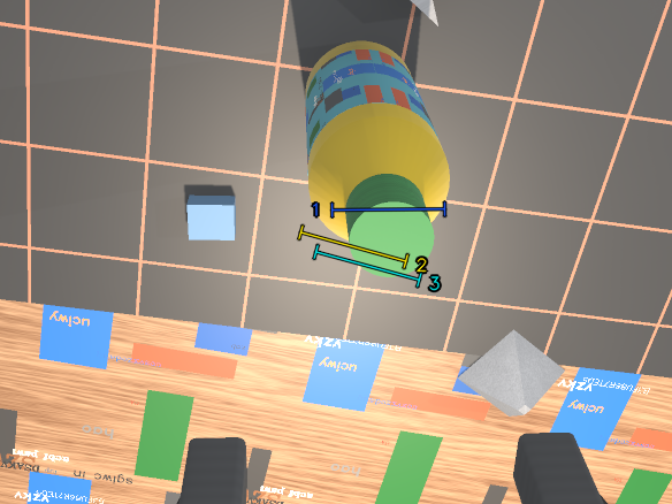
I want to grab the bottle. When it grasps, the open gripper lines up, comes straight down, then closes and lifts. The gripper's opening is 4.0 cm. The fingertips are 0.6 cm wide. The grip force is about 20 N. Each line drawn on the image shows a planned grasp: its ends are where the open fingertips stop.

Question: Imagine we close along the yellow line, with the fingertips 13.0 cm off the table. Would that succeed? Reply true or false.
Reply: false
